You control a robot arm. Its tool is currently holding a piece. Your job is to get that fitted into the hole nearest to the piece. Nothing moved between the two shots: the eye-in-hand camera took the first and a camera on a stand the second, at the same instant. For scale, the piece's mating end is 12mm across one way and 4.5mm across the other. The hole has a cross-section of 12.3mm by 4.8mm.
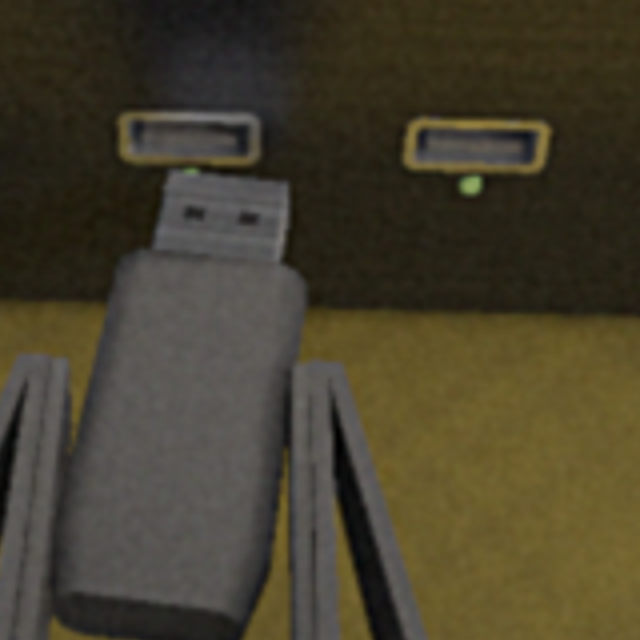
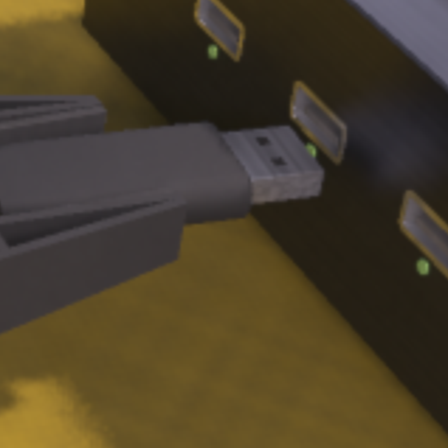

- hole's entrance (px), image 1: x=189, y=138
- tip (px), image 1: x=229, y=191
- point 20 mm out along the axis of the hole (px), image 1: x=181, y=284
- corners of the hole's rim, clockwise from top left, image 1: x=128, y=119, x=250, y=122, x=249, y=157, x=129, y=154
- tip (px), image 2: x=304, y=160
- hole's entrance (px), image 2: x=317, y=121
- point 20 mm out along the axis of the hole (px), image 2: x=198, y=143
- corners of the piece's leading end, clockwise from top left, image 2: x=289, y=124, x=325, y=170, x=319, y=196, x=284, y=150
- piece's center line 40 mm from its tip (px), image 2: x=42, y=190
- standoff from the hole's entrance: 4.2 mm
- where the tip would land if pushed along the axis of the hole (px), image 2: x=329, y=155
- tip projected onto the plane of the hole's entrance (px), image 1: x=230, y=163

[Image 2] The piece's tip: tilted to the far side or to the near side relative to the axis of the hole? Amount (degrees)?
near side, 6 degrees

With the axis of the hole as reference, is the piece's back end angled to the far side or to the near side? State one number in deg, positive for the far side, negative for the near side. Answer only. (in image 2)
+6

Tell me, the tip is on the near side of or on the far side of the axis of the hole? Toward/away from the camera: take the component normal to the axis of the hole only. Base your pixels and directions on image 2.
near side

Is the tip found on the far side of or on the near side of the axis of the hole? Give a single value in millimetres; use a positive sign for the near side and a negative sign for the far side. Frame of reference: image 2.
+1.2

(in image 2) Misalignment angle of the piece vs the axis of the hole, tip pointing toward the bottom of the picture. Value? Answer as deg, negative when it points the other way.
+4

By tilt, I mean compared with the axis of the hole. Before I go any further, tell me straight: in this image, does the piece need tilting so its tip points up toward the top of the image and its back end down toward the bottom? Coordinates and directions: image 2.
Yes

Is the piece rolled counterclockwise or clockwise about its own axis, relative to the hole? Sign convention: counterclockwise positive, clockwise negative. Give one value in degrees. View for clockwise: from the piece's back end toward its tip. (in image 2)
0

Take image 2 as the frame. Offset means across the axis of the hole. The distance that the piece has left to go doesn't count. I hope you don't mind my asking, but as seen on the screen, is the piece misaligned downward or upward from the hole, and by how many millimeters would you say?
Downward, 5.1 mm

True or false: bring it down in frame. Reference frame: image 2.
False

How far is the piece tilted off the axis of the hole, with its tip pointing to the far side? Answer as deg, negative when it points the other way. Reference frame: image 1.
-1
